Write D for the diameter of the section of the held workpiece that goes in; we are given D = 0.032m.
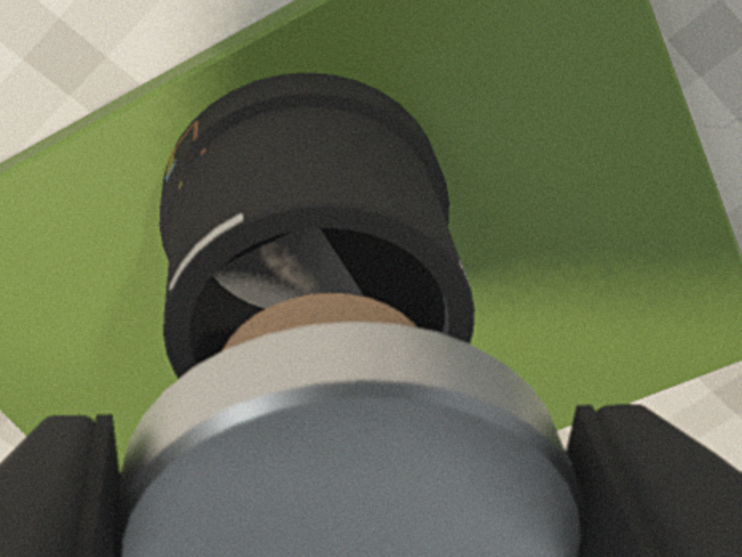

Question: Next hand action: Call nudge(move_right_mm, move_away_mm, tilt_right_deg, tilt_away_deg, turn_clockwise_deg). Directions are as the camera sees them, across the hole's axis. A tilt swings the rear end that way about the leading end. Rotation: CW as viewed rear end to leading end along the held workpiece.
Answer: nudge(0.0, 0.0, 0, 0, 0)
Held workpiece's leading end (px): [324, 378]
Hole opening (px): [318, 334]
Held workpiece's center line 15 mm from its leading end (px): [338, 480]
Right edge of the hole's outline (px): [448, 319]
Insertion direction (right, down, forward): [0.00, -0.51, 0.86]
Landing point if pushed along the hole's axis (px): [318, 334]
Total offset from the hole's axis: 0 mm
